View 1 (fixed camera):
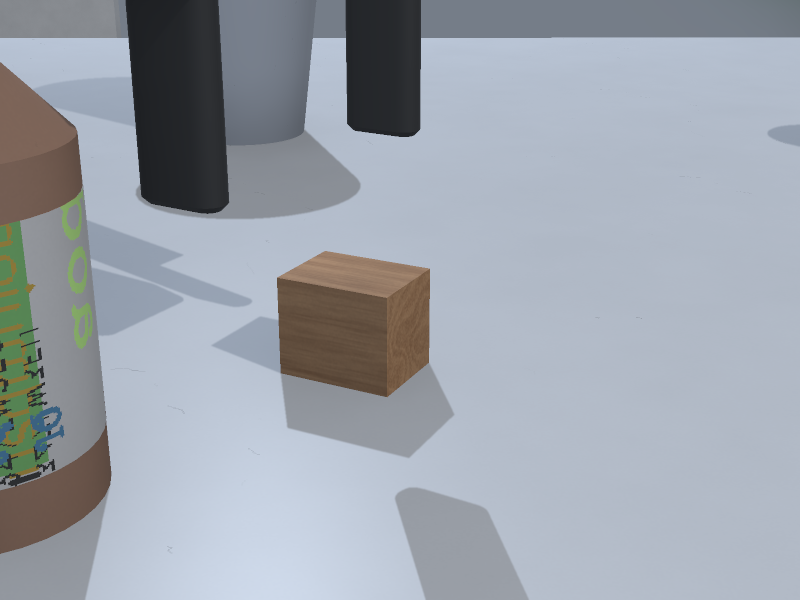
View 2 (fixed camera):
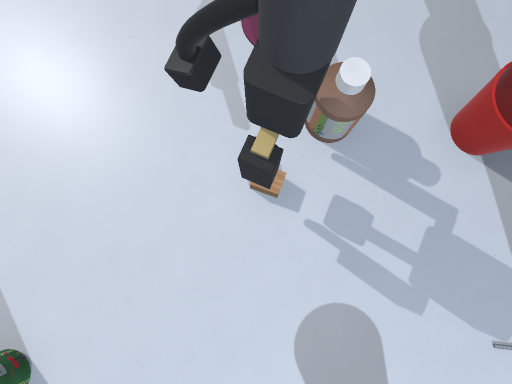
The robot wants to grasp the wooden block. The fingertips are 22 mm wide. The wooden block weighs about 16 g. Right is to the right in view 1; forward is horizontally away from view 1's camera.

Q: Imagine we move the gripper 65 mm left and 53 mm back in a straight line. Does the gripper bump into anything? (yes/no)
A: yes
